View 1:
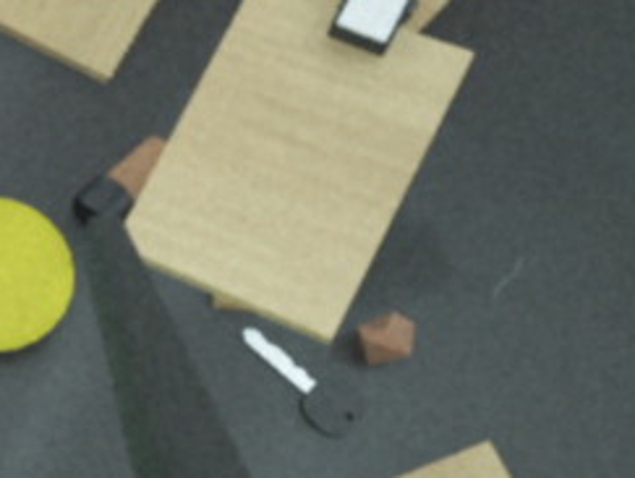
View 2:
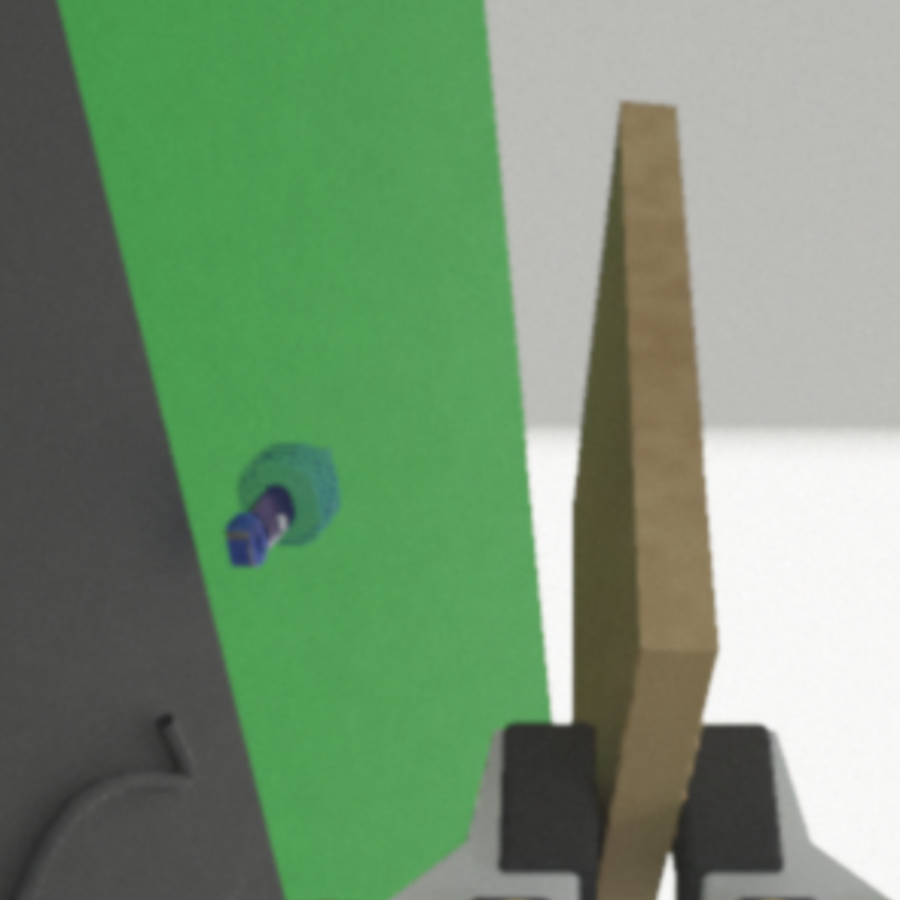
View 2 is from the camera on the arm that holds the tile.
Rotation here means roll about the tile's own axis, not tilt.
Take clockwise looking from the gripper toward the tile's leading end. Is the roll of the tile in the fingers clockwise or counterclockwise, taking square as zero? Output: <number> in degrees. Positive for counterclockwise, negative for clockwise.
-5.4

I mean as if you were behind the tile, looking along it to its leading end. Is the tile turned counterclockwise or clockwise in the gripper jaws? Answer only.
Clockwise

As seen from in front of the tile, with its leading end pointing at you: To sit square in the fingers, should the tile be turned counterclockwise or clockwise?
Clockwise

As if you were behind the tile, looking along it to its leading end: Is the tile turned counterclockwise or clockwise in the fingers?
Clockwise

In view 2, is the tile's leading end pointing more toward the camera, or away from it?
Away
